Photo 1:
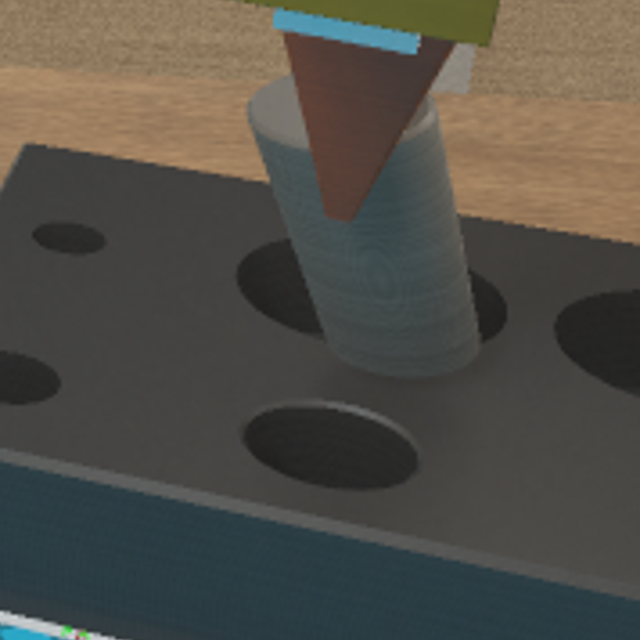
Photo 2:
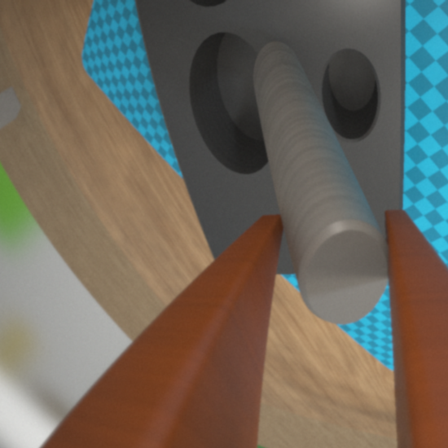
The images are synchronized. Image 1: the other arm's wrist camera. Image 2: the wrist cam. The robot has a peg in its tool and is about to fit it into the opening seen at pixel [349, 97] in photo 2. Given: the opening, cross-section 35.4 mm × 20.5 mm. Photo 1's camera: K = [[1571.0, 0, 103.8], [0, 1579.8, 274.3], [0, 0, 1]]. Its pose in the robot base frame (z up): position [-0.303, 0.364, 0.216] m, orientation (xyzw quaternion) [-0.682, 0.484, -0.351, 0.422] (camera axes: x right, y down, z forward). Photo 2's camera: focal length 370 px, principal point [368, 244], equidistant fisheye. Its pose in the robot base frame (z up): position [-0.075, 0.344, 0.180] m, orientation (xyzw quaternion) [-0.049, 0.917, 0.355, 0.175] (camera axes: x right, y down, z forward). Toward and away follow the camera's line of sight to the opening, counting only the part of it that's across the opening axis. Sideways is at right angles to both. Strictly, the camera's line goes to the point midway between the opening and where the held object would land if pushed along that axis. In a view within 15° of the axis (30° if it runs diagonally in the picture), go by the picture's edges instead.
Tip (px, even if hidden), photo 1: [403, 342]
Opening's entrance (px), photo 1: [330, 443]
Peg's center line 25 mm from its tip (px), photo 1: [386, 282]
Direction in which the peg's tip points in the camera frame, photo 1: [0.28, 0.50, 0.82]
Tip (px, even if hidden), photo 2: [279, 83]
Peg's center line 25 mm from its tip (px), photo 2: [290, 118]
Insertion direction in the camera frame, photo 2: [-0.01, -0.67, 0.74]
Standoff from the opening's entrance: 0.0086 m
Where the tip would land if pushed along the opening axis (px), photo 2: [283, 76]
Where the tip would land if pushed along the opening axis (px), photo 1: [399, 371]
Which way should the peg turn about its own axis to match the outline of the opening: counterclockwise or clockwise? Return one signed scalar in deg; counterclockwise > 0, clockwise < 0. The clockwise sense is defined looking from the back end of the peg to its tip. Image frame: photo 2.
0
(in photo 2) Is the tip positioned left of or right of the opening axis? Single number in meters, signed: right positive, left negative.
-0.0252
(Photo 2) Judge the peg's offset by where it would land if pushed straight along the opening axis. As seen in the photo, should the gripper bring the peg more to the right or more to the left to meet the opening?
It should bring it more to the right.
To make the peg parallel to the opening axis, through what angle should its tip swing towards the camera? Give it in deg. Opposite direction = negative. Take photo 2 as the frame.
-2
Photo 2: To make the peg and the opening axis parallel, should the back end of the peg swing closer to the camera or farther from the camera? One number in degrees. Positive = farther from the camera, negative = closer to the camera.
-2
